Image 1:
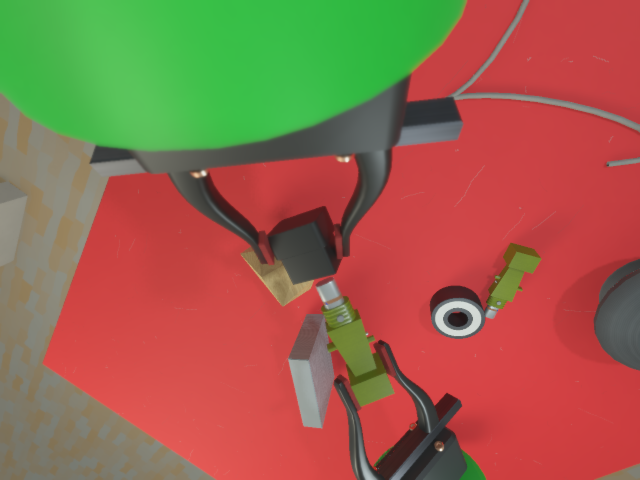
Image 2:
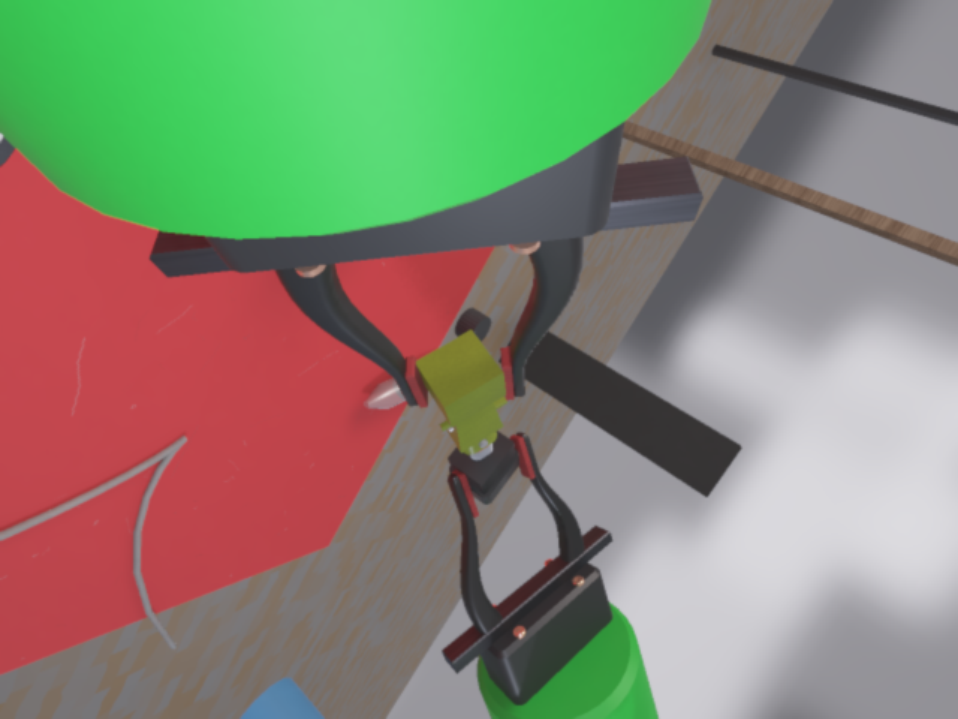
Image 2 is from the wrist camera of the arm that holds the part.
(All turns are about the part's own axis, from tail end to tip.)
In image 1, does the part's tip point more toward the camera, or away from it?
Toward
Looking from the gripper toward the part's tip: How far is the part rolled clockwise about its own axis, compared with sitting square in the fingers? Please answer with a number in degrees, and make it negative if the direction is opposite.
-29
